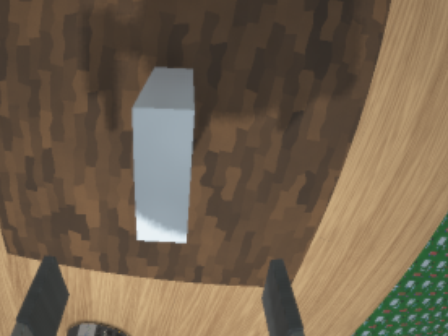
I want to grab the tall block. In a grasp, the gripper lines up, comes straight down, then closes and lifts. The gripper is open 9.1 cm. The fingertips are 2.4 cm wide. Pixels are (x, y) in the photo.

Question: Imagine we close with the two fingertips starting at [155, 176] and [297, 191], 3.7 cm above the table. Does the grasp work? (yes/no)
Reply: no
